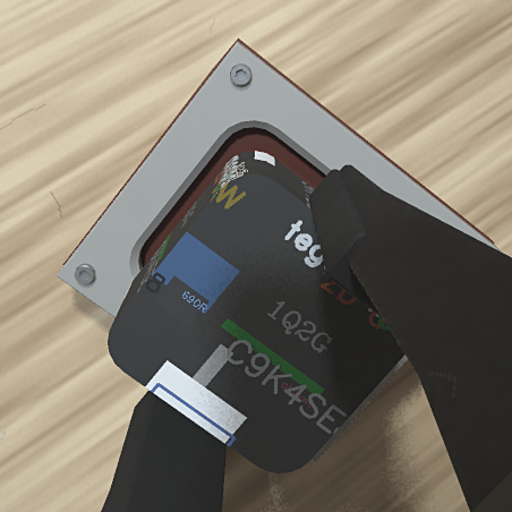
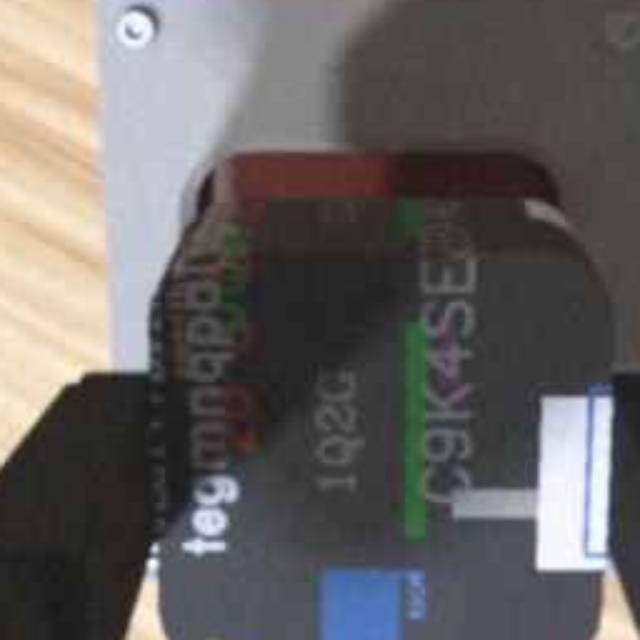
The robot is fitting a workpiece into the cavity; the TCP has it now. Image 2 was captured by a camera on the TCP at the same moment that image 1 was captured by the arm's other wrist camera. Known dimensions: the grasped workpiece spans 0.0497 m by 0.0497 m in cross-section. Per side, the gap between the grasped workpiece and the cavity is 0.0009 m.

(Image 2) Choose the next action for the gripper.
It's lined up and straight, so guide it straight in.
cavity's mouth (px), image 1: (264,254)
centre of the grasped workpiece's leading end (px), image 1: (266,288)
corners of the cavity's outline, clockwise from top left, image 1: (246,114), (405,238), (279,383), (123,269)
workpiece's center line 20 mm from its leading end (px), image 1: (266,323)
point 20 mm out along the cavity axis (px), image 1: (264,281)
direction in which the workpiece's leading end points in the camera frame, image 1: [0.00, -0.22, 0.98]
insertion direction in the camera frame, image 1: [0.00, -0.22, 0.98]
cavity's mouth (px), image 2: (378,332)
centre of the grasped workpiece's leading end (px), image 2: (378,392)
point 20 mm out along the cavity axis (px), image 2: (380,383)
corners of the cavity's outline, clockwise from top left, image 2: (191,153), (566,153), (555,500), (200,500)
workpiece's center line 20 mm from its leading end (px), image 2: (380,458)
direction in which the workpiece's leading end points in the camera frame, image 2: [0.00, -0.23, 0.97]
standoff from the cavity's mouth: 24 mm
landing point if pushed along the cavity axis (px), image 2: (377,330)
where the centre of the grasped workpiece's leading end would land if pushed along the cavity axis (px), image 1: (265,254)
